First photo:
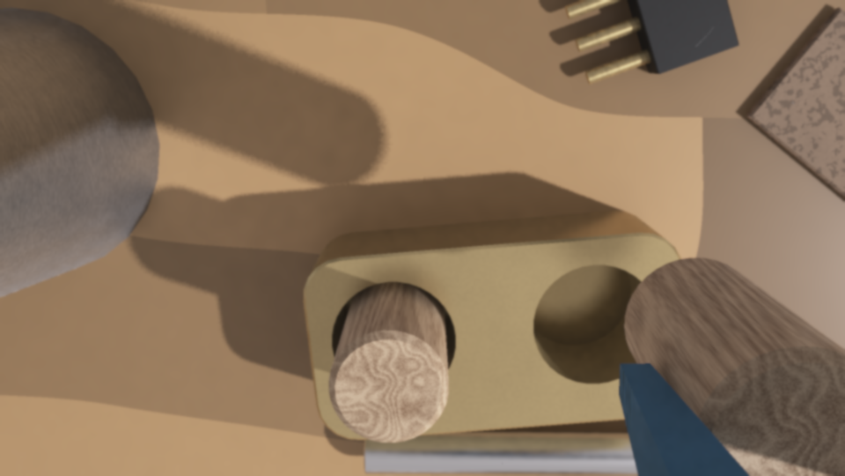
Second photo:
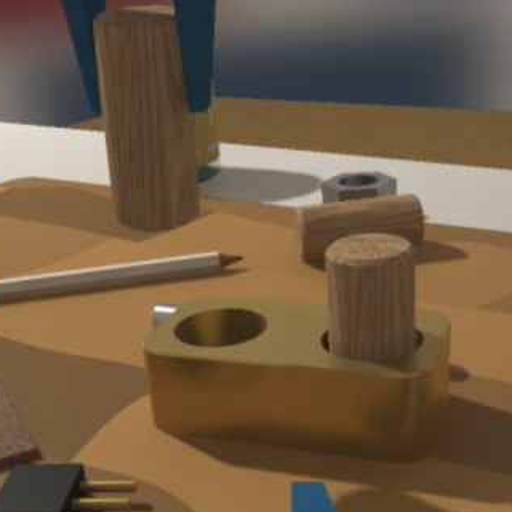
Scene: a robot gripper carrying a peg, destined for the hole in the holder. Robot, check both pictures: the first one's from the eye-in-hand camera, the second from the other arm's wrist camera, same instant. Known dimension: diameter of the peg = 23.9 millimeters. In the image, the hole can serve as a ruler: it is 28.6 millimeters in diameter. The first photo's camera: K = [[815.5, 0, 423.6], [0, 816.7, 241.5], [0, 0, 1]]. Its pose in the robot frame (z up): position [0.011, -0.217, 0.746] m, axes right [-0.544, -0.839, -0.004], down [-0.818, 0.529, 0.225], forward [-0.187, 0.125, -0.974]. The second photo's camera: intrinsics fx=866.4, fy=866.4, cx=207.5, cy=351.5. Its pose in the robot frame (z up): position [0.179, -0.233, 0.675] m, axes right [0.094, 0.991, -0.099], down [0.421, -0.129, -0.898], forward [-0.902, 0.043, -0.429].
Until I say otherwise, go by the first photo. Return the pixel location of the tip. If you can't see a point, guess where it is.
(691, 321)
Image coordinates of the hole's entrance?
(595, 325)
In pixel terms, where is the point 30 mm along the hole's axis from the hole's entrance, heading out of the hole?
(627, 376)
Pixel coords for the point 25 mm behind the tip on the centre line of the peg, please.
(731, 367)
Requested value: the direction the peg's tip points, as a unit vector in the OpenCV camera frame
[0.08, -0.18, 0.98]
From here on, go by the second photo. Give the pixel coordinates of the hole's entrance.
(220, 326)
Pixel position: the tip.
(157, 217)
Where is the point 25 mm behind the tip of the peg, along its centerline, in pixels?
(149, 127)
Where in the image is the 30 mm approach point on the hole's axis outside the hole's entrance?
(210, 232)
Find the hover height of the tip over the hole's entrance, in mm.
38.4
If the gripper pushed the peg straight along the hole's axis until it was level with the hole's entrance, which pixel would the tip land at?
(173, 342)
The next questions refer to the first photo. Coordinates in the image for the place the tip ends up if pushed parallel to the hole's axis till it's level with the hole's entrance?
(637, 266)
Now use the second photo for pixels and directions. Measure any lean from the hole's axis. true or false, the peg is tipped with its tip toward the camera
false
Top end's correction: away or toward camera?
away
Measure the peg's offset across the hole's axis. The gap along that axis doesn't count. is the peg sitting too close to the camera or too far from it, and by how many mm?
too close to the camera, 7.5 mm
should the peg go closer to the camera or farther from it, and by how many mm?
farther from the camera, 7.5 mm
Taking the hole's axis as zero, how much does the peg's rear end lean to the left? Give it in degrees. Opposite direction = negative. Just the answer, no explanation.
-3
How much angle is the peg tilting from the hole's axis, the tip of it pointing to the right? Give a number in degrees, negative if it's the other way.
-3
